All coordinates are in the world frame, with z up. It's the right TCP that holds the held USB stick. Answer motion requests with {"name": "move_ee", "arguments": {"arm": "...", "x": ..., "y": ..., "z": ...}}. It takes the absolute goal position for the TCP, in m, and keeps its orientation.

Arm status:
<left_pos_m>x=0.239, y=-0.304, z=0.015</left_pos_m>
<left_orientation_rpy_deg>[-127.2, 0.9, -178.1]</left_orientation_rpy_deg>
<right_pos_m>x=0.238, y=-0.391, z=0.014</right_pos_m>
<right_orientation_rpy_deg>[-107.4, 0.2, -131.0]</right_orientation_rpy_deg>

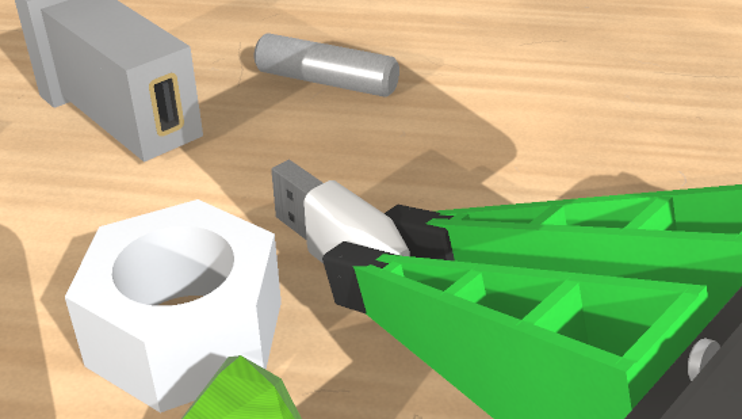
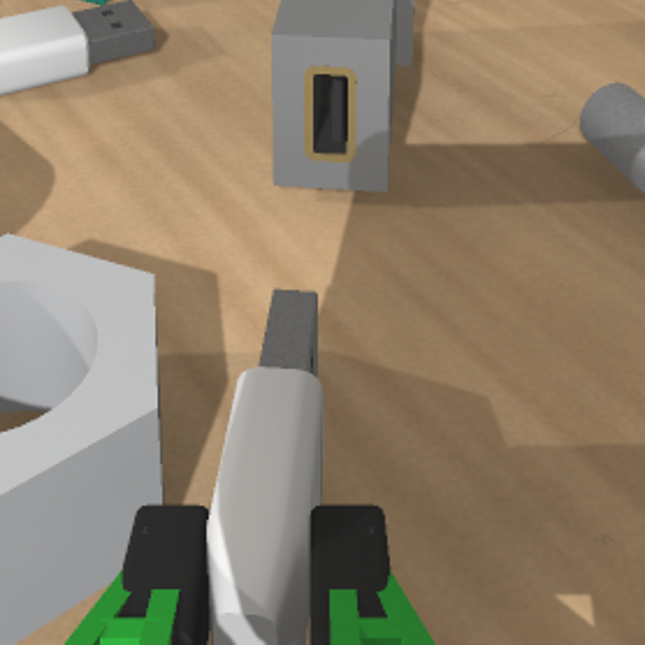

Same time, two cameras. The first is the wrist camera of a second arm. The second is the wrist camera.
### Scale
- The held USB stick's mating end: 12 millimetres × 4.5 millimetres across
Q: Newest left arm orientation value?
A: [-127.2, 0.9, -178.1]
